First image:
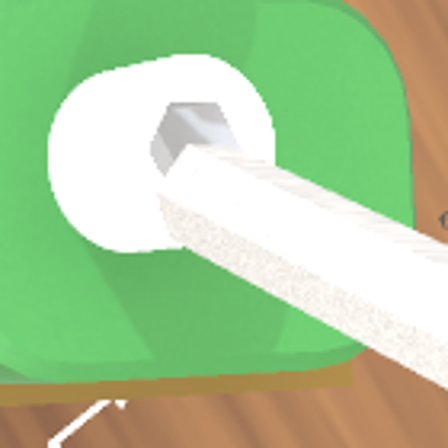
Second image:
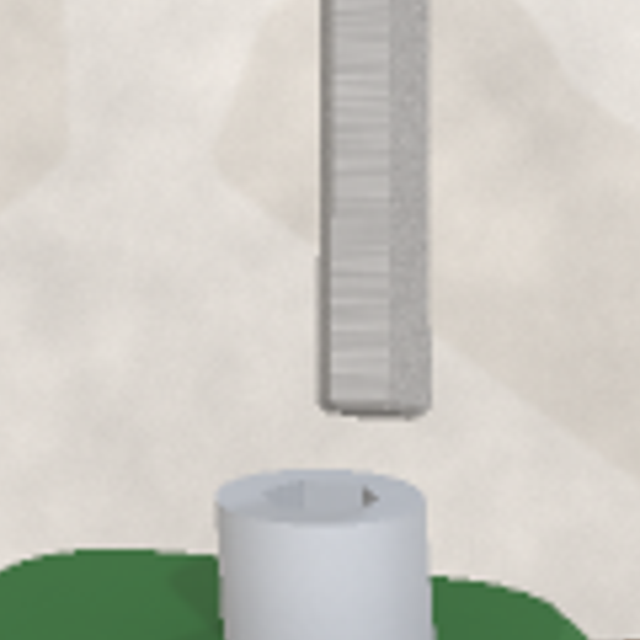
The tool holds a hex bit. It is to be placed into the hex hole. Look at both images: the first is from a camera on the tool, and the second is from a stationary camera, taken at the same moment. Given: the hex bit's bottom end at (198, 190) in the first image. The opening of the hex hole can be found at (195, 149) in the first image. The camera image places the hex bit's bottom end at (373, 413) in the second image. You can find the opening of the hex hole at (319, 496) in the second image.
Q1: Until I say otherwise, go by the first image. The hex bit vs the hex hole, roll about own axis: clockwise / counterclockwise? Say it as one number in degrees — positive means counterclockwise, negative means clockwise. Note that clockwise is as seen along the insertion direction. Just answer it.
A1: -2
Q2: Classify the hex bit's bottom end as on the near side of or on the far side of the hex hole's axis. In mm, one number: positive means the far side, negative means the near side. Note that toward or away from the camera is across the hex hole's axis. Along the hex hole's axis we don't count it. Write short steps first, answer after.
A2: The first image: leading end at (198, 190), hex hole at (195, 149)
The second image: leading end at (373, 413), hex hole at (319, 496)
Let g be the gap along the axis, d the offset away from the first image's camera, and s the offset downward in the first image
s ≈ 3.2 mm
In the first image it looks -0.3 mm out along the axis: 0.55 g + 0.84 d - 0.01 s = -0.3
In the second image it looks 6.1 mm out along the axis: 0.96 g + 0.04 d + 0.26 s = 6.1
Solving: g = 5.7 mm, d = -4.0 mm
Final answer: -4.0
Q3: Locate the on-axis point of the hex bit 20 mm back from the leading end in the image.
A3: (350, 267)
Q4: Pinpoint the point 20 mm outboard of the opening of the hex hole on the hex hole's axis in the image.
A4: (344, 124)
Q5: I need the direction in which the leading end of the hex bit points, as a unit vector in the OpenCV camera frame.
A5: [-0.43, -0.32, 0.85]
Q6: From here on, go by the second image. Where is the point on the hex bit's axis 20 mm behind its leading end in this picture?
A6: (374, 153)
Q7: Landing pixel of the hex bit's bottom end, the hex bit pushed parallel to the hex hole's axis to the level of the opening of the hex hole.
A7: (377, 487)
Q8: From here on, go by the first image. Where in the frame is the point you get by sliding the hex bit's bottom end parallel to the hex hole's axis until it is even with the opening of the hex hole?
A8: (160, 195)
